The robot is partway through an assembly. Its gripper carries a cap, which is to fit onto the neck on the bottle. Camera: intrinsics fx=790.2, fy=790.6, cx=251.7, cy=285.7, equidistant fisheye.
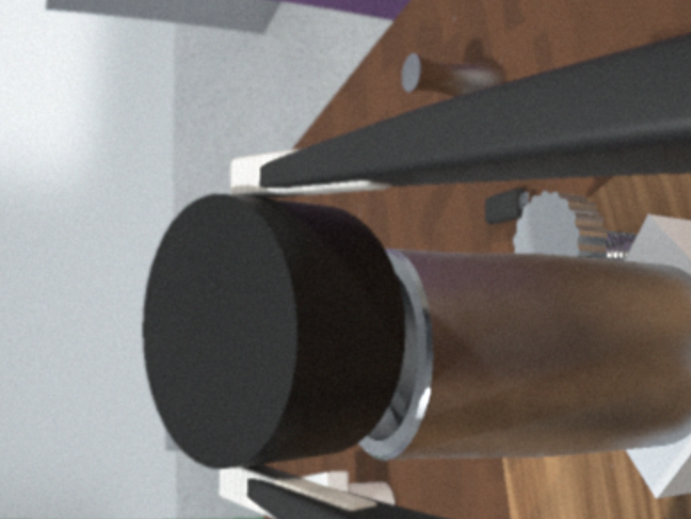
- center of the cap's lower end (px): (314,330)
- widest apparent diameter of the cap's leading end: 249 px
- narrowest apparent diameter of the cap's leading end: 164 px
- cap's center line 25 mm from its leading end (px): (225,331)
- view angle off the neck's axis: 64 degrees
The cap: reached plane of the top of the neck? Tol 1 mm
no
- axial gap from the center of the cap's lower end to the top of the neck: 1.9 cm
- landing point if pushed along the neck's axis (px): (386,332)
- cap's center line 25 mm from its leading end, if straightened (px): (209,326)
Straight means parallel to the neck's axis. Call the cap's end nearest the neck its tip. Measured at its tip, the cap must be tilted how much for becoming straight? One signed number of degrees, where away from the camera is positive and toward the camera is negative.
-20°
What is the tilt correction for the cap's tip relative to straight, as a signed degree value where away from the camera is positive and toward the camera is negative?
-20°
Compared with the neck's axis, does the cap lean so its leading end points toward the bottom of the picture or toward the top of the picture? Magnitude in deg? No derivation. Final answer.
up, 2 degrees
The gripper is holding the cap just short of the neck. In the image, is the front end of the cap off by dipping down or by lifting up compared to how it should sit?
up
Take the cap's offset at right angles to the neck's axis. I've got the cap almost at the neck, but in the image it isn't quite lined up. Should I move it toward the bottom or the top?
bottom
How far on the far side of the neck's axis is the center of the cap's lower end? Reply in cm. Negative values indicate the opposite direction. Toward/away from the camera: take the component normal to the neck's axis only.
-0.5
